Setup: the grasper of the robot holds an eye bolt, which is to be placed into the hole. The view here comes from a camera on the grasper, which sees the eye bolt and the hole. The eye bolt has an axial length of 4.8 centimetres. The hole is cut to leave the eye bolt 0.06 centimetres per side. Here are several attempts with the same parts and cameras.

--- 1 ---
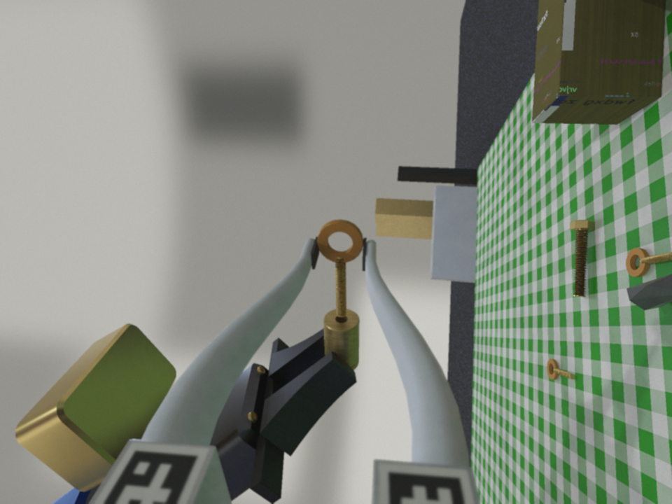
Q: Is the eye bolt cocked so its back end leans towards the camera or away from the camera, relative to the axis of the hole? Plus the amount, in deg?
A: 0°
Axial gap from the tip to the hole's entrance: 2.9 mm

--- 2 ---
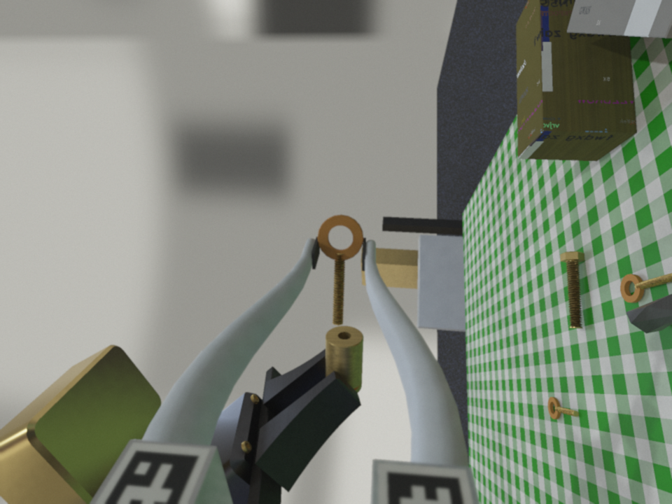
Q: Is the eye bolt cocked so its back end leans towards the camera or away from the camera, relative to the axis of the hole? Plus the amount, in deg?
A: Away, 11°
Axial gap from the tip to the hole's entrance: 7.1 mm
